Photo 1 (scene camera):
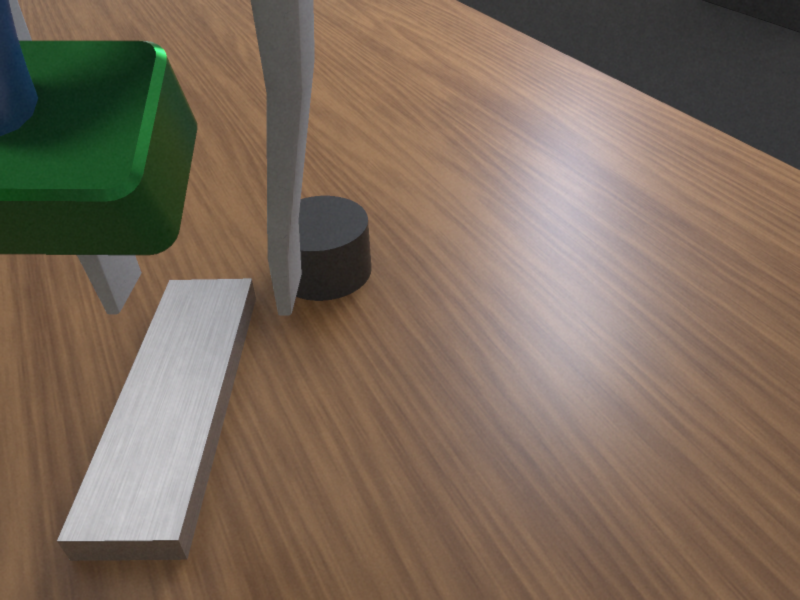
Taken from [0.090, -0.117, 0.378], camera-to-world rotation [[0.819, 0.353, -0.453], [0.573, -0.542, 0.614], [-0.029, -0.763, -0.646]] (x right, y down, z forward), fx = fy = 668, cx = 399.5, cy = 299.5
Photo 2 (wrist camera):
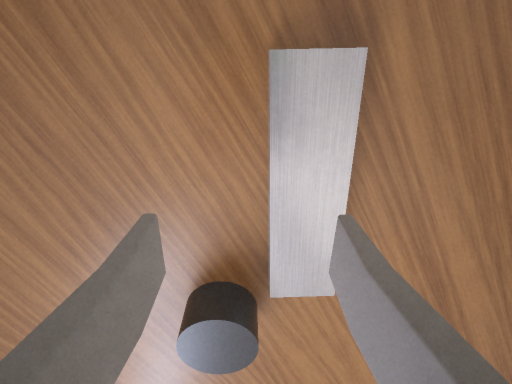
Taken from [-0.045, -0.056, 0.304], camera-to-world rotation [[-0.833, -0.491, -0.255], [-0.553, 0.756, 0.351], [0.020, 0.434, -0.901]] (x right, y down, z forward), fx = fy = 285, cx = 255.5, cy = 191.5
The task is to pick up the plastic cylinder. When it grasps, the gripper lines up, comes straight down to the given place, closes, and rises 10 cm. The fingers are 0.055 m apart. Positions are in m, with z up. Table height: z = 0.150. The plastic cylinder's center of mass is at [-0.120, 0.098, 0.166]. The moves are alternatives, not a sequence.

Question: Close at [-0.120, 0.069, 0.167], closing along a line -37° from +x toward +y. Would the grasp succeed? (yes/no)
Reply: no

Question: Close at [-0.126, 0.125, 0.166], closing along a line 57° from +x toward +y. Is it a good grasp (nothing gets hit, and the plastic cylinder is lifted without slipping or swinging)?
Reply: No.
